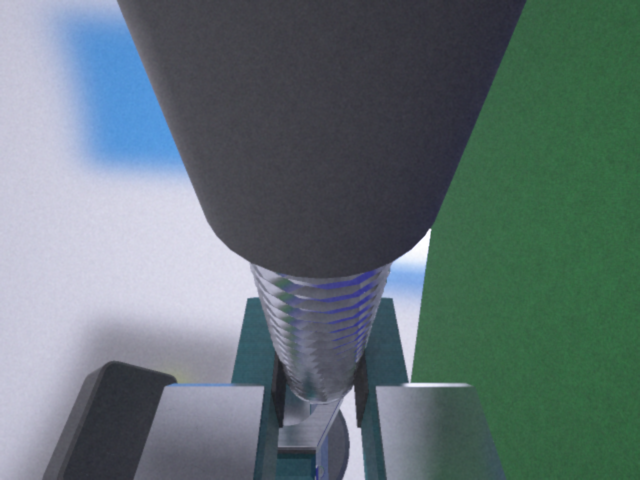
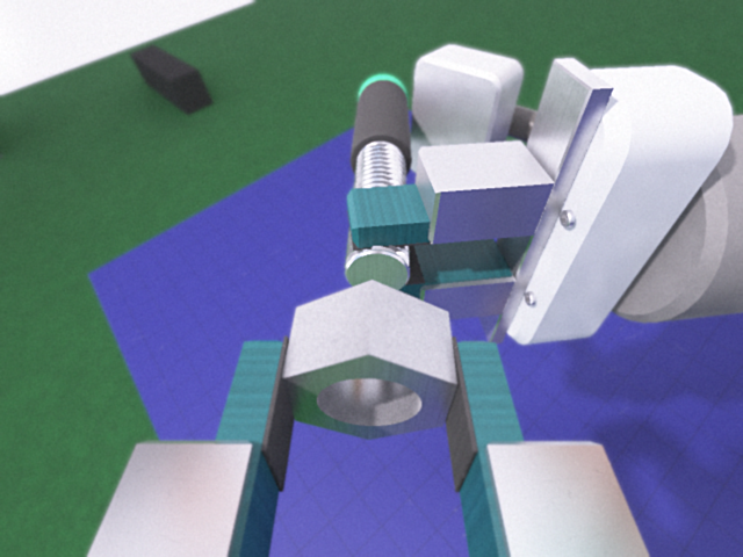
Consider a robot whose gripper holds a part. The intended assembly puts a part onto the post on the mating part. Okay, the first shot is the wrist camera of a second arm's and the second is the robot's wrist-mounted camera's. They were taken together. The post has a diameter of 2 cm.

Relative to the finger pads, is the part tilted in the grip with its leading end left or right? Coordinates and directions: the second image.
Right
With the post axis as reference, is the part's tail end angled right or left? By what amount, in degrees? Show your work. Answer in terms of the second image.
Leading end at [371, 333]
10 mm back along its center line: [370, 373]
If it were straight, that would be at [370, 373]
The difference has a component of 0.0 px right
At about 4.74 px/mm, that's 0.0 / 4.74 = 0.0 mm
Its tail end leans asin(0.0 / 10) = 0° that way
Final answer: 0 degrees
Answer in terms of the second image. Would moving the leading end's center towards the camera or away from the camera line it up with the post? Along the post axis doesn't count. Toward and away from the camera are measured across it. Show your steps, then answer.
The second image: leading end at [371, 333], post at [377, 275]
The first image: leading end at [289, 389], post at [320, 364]
Let g be the gap along the axis, d the offset away from the second image's camera, and s the offset to the right in the second image
s ≈ -0.8 mm
In the second image it looks 13.4 mm out along the axis: 0.72 g + 0.69 d = 13.4
In the first image it looks -10.1 mm across the axis (right is positive): 1.0 d + 0.02 s = -10.1
Solving: g = 28.3 mm, d = -10.1 mm
Final answer: Away
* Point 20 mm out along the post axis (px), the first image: [320, 385]
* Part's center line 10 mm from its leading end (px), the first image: [291, 396]
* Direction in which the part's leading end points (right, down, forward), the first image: [0.00, -0.61, -0.79]
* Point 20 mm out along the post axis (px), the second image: [375, 331]
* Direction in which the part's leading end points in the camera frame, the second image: [0.03, -0.73, 0.68]
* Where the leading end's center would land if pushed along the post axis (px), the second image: [375, 250]
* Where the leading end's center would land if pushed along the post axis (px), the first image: [281, 361]
